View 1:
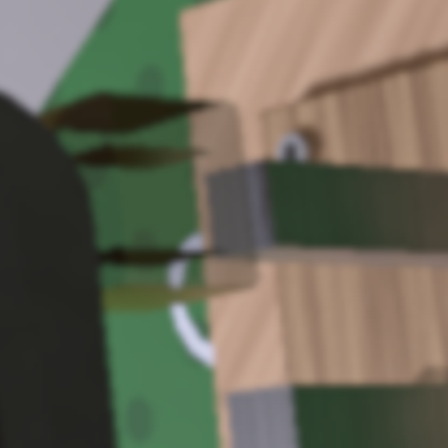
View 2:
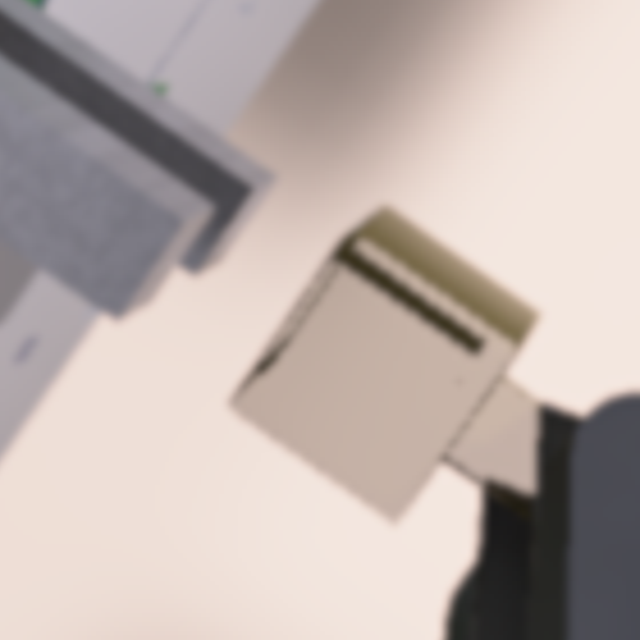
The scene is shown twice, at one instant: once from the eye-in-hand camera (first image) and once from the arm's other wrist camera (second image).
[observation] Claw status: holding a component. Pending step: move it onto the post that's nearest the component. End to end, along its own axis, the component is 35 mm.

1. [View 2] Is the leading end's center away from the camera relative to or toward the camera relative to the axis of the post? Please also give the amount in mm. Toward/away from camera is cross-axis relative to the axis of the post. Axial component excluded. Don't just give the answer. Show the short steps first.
View 2: leading end at (307, 301), post at (237, 226)
View 1: leading end at (189, 209), post at (239, 209)
Let g be the gap along the axis, d the offset away from view 2's camera, and s the offset downward in view 2
s ≈ 1.2 mm
In view 2 it looks 5.8 mm out along the axis: 0.99 g + 0.12 d = 5.8
In view 1 it looks 0.2 mm across the axis (down is positive): -1.0 d + 0.04 s = 0.2
Solving: g = 5.9 mm, d = -0.2 mm
=> Toward, 0.2 mm
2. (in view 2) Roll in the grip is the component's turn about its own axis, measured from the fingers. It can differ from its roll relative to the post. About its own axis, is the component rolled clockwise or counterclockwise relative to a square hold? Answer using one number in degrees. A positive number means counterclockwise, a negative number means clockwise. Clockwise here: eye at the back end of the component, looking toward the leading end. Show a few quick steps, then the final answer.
Across its leading end, its midline runs from (249, 386) to (366, 214)
Square in the fingers, that would run from (265, 369) to (352, 229)
So it's rolled about 25° clockwise
=> -25
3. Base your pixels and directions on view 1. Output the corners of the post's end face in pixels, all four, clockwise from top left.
(204, 173), (265, 157), (275, 247), (212, 260)
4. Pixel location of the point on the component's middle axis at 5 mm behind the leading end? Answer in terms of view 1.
(133, 206)
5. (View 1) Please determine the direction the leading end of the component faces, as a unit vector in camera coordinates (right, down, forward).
[0.82, 0.10, 0.57]
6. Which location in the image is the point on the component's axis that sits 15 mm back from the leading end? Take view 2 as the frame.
(519, 449)
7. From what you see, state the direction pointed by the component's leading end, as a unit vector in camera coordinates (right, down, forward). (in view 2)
[-0.82, -0.58, -0.04]
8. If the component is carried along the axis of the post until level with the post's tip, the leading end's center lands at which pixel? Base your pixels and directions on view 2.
(225, 243)
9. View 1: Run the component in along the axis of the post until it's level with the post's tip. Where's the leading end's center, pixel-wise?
(251, 213)
